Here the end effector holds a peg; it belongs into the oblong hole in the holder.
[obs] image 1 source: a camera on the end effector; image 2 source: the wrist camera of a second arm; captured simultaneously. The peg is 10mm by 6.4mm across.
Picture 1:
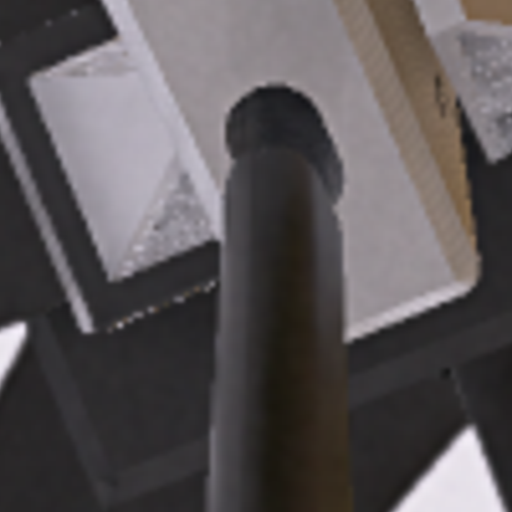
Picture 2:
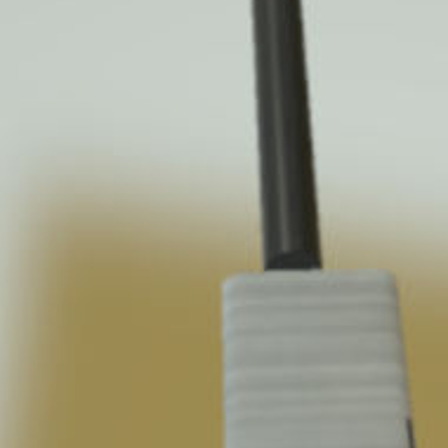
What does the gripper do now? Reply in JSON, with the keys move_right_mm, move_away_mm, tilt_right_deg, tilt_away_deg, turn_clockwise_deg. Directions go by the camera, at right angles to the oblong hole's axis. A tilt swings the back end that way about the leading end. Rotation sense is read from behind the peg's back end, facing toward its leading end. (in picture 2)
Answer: {"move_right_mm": 0.0, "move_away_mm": -0.1, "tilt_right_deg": 0, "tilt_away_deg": 0, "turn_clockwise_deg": 0}
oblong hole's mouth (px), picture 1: (285, 156)
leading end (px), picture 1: (283, 216)
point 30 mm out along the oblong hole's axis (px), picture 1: (284, 340)
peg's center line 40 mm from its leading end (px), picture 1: (281, 503)
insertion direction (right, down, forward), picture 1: [0.02, -0.59, 0.81]
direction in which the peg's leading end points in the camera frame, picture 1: [0.02, -0.59, 0.81]
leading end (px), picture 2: (293, 283)
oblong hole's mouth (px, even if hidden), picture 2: (298, 362)
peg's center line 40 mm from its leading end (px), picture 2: (278, 44)
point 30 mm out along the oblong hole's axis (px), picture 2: (286, 159)
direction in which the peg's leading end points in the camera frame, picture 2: [0.07, 0.84, -0.54]
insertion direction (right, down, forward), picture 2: [0.06, 0.84, -0.54]
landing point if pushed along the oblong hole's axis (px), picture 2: (297, 363)
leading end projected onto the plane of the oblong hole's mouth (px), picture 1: (283, 154)
